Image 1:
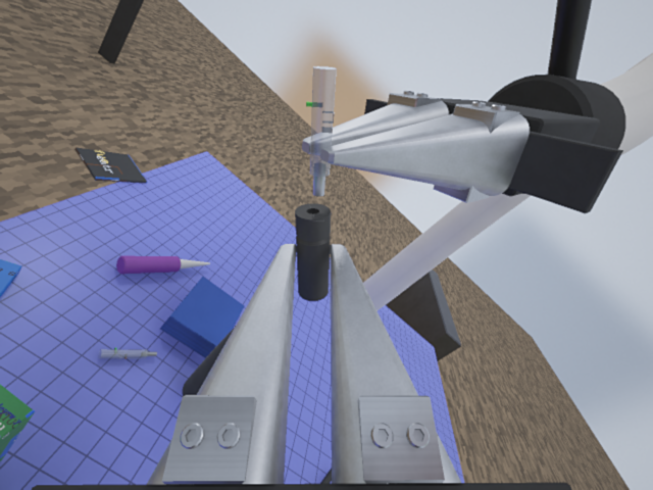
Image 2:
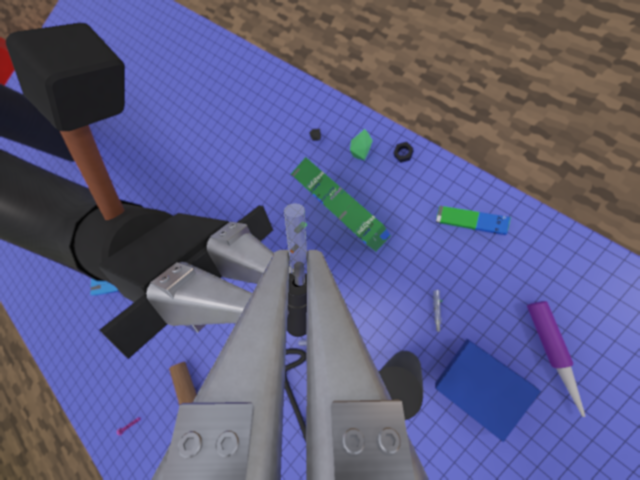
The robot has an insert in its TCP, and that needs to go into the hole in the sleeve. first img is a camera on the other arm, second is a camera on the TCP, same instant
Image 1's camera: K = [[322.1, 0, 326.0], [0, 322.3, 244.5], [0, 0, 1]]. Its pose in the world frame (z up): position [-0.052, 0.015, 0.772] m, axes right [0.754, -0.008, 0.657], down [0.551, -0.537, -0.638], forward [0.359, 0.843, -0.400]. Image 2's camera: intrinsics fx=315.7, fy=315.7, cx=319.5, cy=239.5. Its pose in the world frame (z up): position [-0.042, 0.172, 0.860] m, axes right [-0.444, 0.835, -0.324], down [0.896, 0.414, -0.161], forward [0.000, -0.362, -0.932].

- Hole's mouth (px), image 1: (312, 211)
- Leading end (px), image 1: (318, 194)
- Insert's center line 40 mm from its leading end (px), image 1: (324, 69)
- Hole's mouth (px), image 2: (297, 282)
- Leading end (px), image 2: (300, 281)
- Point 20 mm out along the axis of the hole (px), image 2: (296, 252)
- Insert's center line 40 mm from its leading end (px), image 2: (294, 210)
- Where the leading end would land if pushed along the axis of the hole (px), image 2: (300, 289)
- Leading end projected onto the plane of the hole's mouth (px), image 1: (318, 207)
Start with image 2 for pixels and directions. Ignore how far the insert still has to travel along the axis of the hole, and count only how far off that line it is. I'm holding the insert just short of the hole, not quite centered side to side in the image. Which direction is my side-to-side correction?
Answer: Leftward.
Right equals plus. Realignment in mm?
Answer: -1.2 mm
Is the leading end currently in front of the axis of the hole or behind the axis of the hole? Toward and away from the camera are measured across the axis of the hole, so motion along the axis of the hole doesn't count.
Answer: In front
